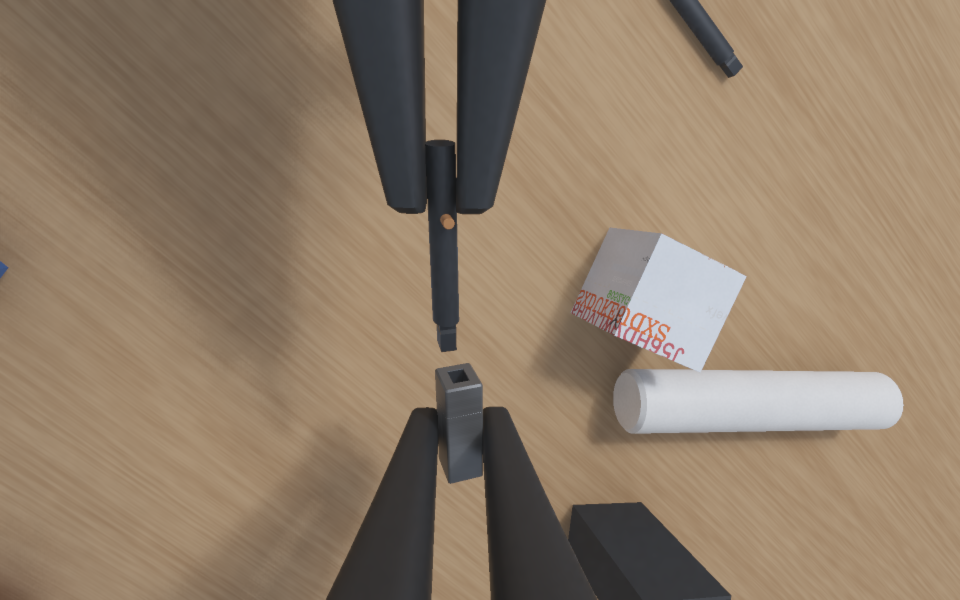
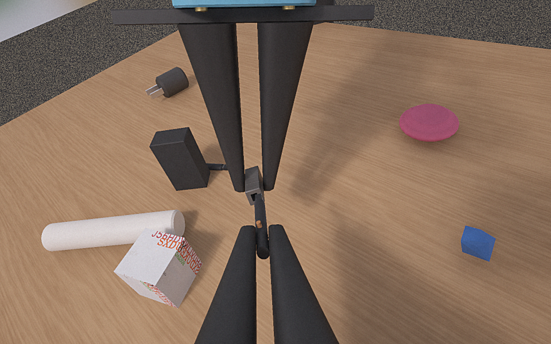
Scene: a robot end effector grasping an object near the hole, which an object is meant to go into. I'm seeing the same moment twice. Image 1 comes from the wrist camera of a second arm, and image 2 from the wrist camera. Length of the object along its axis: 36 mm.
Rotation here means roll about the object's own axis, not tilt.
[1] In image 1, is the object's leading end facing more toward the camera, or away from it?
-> away
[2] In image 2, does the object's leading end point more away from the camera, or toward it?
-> away
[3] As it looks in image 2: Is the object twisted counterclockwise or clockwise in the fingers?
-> counterclockwise
